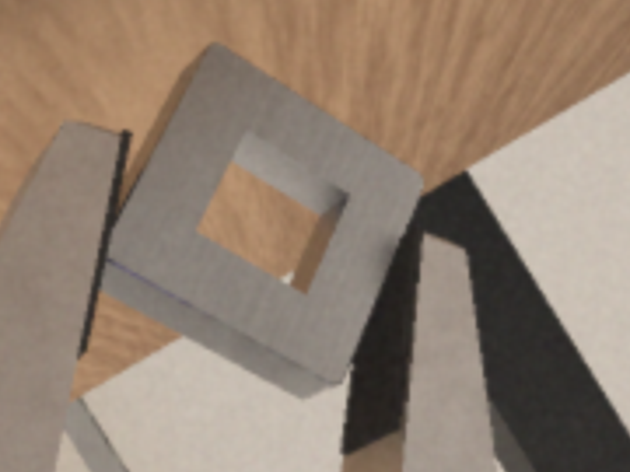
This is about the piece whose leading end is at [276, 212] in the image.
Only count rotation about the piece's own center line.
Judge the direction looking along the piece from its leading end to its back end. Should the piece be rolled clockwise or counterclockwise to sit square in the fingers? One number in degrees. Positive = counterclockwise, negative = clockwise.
14
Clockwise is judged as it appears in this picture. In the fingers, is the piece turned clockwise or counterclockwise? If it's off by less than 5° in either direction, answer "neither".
Clockwise
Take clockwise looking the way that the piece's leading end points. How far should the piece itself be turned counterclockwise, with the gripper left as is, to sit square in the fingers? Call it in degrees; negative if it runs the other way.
-14
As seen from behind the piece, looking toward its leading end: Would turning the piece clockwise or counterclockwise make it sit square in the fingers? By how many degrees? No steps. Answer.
14° clockwise
